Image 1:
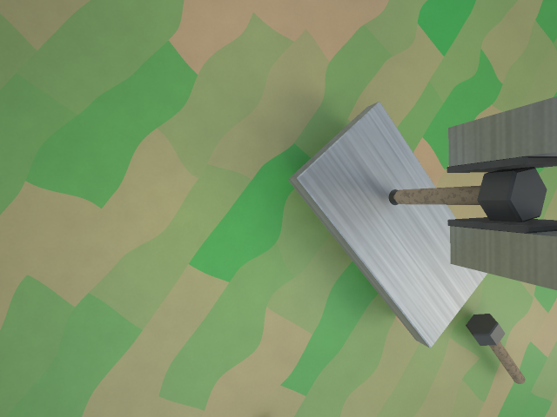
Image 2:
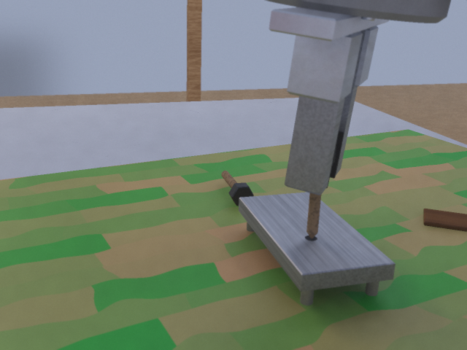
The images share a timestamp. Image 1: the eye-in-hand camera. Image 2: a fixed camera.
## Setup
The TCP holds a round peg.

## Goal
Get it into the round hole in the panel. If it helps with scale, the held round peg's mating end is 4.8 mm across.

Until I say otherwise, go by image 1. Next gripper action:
It's lined up and straight, so push it straight in.
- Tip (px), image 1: [394, 197]
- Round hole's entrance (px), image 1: [395, 197]
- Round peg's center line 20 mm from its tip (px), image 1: [444, 196]
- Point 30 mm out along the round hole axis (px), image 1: [478, 195]
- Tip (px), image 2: [311, 238]
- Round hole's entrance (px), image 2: [311, 238]
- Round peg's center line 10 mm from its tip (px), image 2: [313, 216]
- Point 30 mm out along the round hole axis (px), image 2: [316, 171]
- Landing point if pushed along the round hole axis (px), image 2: [311, 238]
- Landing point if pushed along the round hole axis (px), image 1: [394, 197]
